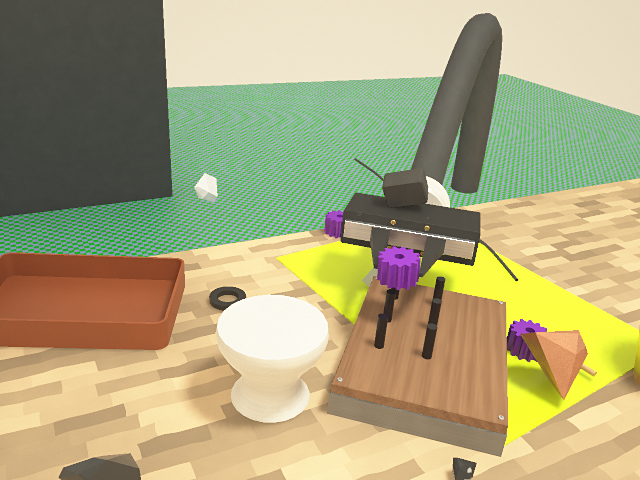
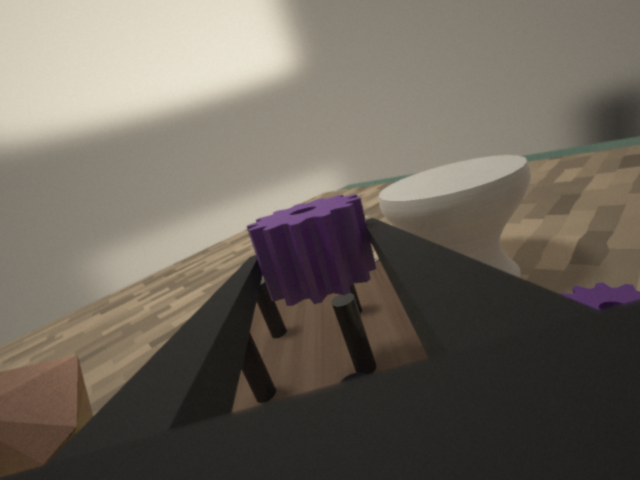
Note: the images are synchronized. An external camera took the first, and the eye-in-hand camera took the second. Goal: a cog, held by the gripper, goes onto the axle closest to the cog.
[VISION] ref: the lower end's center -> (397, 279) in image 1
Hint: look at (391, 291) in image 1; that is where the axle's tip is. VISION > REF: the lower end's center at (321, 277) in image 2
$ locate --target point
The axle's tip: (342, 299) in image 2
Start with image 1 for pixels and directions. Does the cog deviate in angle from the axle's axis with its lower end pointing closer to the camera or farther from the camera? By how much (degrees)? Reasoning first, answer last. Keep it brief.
Lower end at (397, 279)
20 mm back along its center line: (399, 259)
If it were straight, that would be at (400, 259)
The difference has a component of 0.3 px closer to the camera
At about 0.53 px/mm, that's 0.3 / 0.53 = 0.6 mm
Its rear end leans asin(0.6 / 20) = 2° that way, so its lower end points farther from the camera
Final answer: 2° farther
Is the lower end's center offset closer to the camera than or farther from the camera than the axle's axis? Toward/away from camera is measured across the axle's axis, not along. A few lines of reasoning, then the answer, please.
Image 1: lower end at (397, 279), axle at (391, 291)
Image 2: lower end at (321, 277), axle at (342, 299)
Let g be the gap along the axis, d the offset away from image 1's camera, and s the offset to the right in image 1
s ≈ 4.2 mm
In image 1 it looks 12.2 mm out along the axis: 0.85 g + 0.52 d = 12.2
In image 2 it looks 9.3 mm out along the axis: 0.88 g - 0.47 d = 9.3
Solving: g = 12.3 mm, d = 3.3 mm
Final answer: Farther
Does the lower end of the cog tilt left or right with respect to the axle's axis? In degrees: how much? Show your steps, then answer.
Lower end at (397, 279)
20 mm back along its center line: (399, 259)
If it were straight, that would be at (400, 259)
The difference has a component of 1.4 px left
At about 1.13 px/mm, that's 1.4 / 1.13 = 1.2 mm
Its rear end leans asin(1.2 / 20) = 3° that way, so its lower end points right
Final answer: 3° right
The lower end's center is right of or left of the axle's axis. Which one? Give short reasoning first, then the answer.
Lower end at (397, 279), axle at (391, 291)
Gap along the axis ≈ 12.3 mm
Pushed straight on, it lands at (395, 290)
Its miss has a component of 4.7 px right
Scale that way ≈ 1.1 px/mm
Offset = 4.7 / 1.1 = 4.3 mm
Final answer: Right
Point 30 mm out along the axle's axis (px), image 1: (395, 263)
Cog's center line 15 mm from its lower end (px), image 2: (310, 235)
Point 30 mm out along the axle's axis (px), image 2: (316, 223)
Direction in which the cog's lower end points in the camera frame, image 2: [0.25, 0.93, 0.26]
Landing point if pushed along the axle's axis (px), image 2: (332, 307)
